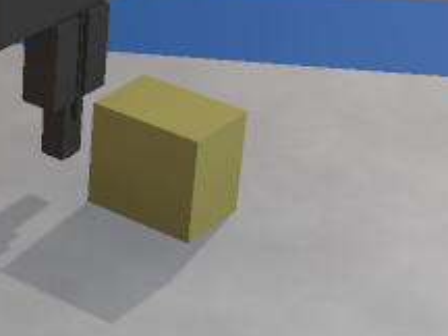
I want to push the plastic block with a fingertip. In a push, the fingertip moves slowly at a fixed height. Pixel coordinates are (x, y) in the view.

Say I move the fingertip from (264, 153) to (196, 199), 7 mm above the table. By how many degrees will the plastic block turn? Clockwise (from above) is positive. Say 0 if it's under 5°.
40
